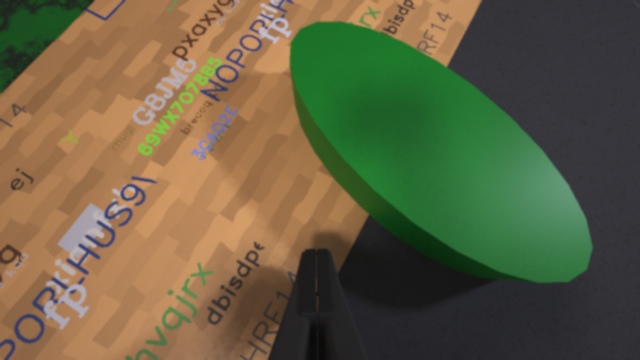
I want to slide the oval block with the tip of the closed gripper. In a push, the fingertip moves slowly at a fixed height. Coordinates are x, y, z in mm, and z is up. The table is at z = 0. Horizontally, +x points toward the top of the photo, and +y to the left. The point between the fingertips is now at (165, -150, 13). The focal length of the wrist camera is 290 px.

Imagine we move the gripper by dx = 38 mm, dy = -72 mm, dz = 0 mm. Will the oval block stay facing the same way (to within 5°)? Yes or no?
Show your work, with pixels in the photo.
The push goes from (316, 272) to (469, 189).
In the photo, it goes mostly right.
The center of mass is at (412, 151). Projected to the push's height, it's at (409, 154).
The push's line passes below the center of mass.
Pushing right, below the center of mass, turns it counterclockwise.
Answer: No

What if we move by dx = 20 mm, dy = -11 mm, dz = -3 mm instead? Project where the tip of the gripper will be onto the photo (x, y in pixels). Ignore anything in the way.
(339, 226)

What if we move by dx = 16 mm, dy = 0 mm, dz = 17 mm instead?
(316, 232)

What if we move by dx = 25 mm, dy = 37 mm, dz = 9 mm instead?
(231, 212)
